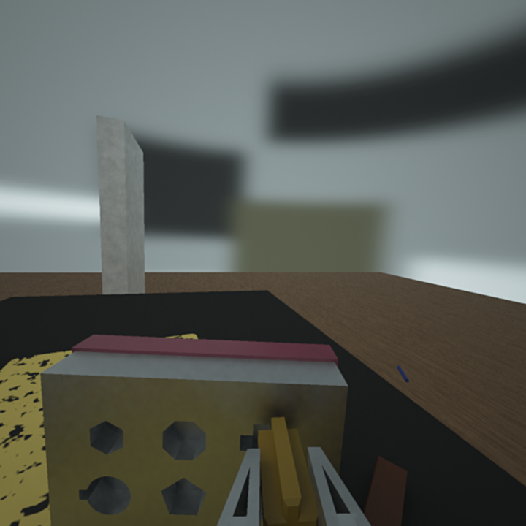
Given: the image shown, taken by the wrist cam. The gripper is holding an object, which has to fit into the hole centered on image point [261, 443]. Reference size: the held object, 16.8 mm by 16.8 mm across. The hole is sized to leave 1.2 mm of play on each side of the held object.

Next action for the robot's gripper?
Swing the object's back end 3.8° to the left, pivoting on its tip. Roll it 2.1° clockwise, as seen from its back end. Shift the object 7 mm to the left and 8 mm further from the camera. Then push it straight in.
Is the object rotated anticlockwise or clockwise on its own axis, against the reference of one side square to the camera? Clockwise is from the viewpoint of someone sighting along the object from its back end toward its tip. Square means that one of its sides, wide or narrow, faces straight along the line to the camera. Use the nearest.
Clockwise
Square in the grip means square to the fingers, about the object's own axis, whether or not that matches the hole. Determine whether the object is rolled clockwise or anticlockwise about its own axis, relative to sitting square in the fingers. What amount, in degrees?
2.3° clockwise
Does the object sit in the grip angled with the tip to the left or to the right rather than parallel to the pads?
Left
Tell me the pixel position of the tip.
(277, 432)
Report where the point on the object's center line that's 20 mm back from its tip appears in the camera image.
(284, 480)
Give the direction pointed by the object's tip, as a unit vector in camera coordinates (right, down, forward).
[-0.07, -0.12, 0.99]
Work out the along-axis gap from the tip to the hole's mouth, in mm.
3
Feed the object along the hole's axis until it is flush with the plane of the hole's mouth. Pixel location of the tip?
(276, 427)
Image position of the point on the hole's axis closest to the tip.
(261, 449)
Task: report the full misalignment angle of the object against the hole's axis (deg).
3.8
